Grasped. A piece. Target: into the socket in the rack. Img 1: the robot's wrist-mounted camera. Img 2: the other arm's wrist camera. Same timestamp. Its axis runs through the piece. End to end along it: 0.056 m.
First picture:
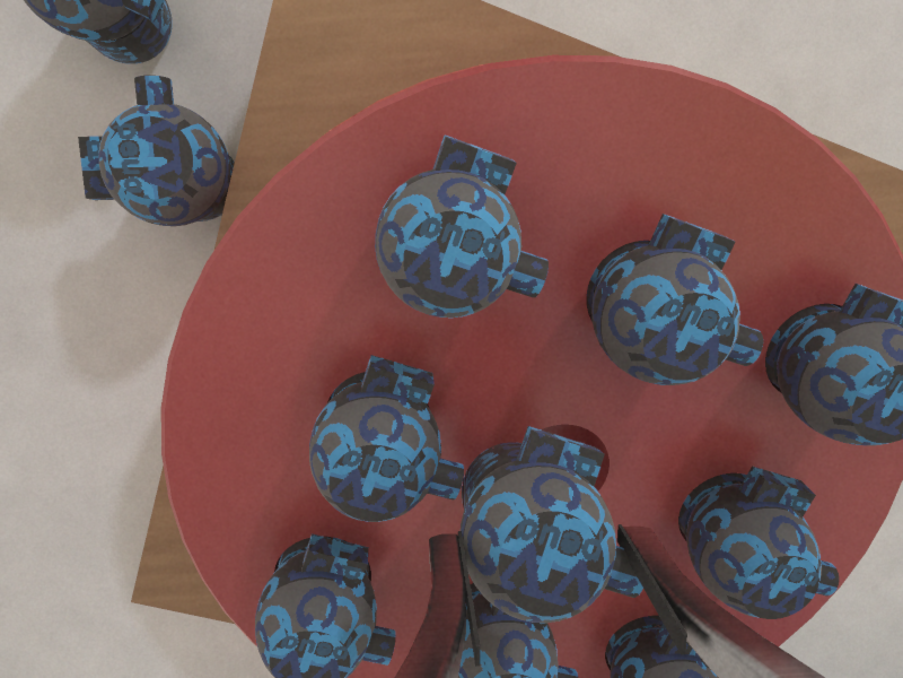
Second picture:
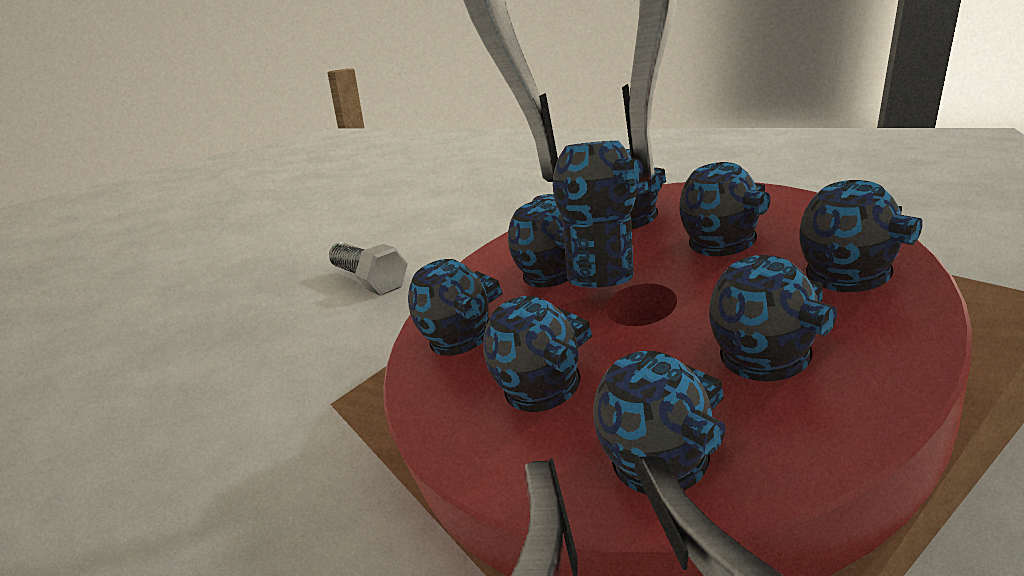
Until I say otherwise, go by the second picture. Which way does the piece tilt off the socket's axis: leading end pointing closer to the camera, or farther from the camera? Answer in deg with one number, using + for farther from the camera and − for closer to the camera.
-17

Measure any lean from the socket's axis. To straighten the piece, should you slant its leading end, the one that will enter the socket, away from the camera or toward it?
away

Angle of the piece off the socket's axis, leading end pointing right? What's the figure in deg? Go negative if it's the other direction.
-9

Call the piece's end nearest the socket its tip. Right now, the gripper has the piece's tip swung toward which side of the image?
Left

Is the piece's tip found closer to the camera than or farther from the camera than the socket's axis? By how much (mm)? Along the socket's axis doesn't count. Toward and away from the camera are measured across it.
farther, 8.5 mm

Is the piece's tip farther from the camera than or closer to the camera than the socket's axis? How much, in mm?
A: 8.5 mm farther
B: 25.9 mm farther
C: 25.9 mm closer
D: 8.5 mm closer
A

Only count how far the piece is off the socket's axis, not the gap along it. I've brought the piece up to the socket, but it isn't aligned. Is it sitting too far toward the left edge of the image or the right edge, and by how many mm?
The left edge, 14.1 mm

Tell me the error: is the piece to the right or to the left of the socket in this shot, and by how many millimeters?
To the left, 14.1 millimeters
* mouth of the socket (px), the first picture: [560, 468]
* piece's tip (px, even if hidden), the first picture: [510, 491]
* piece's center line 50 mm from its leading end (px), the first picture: [545, 553]
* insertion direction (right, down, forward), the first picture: [-0.07, -0.36, 0.93]
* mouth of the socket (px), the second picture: [640, 303]
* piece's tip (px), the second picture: [600, 278]
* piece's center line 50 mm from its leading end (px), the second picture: [592, 158]
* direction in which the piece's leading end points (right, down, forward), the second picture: [0.10, 0.96, 0.28]
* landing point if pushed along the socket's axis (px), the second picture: [605, 299]
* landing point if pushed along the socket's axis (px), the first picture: [505, 469]
